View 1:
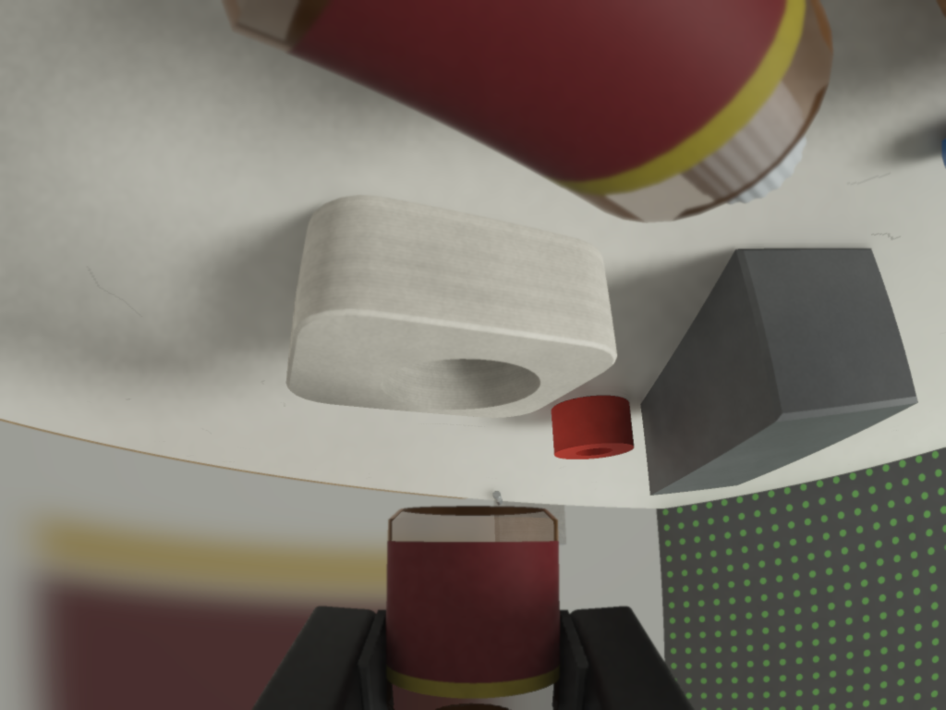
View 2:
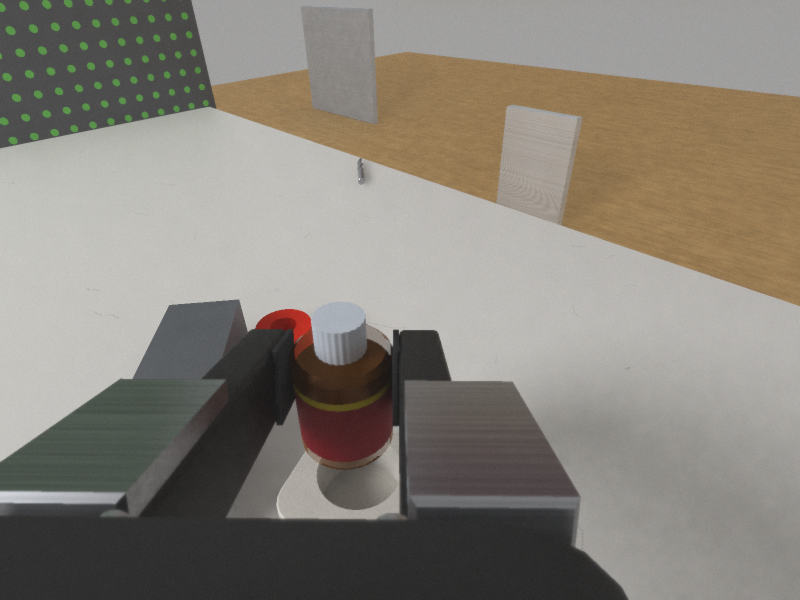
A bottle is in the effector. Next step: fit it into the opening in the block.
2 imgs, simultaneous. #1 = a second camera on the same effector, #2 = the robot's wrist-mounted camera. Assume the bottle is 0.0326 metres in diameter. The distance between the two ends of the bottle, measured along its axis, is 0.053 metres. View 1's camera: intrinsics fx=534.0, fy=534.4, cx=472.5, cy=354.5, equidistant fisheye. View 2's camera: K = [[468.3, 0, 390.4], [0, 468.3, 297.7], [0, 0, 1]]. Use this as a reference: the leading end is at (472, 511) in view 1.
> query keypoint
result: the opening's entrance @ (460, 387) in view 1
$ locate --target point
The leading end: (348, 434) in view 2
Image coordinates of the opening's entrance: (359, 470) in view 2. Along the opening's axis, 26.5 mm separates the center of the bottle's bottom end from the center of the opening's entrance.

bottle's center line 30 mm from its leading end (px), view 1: (472, 663)
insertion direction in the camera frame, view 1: [-0.03, -0.93, 0.37]
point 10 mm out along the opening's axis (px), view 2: (357, 454)
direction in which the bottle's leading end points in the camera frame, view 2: [0.00, 0.83, 0.56]
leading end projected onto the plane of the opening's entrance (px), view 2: (353, 478)
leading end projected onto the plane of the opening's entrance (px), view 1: (469, 382)

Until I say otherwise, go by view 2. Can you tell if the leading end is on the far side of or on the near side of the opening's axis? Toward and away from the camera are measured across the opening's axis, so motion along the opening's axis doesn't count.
near side

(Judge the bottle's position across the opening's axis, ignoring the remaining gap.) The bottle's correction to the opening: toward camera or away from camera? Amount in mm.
Away from camera, 3.2 mm.

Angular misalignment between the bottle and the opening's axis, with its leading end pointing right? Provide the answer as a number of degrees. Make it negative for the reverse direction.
-2

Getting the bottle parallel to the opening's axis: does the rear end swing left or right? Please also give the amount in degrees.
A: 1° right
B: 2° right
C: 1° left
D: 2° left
D
